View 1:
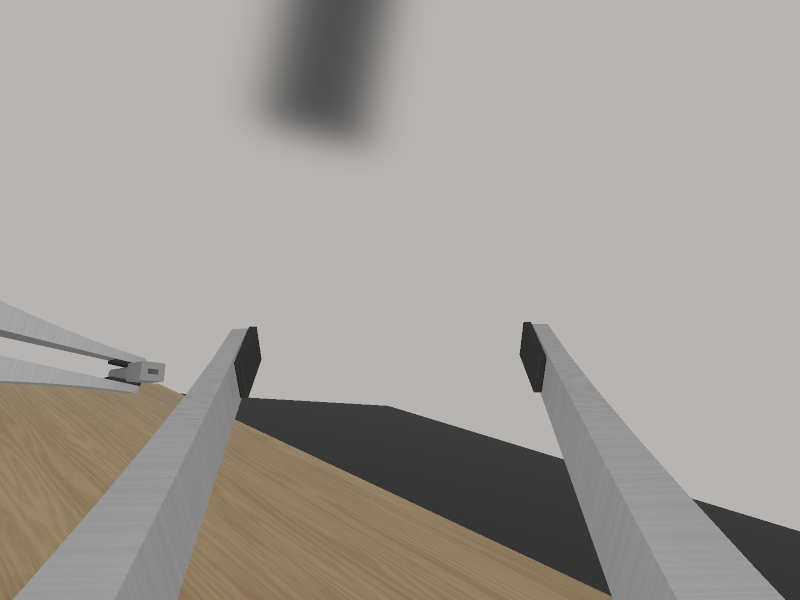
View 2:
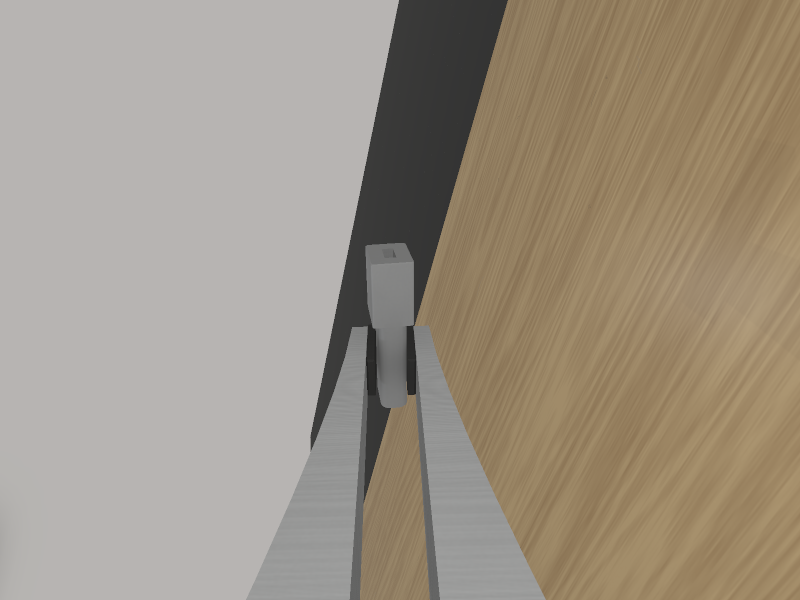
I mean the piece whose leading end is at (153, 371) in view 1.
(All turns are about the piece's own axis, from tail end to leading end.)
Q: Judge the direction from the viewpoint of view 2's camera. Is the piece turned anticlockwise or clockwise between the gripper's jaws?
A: Anticlockwise
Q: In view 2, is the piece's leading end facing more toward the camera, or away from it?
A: Toward
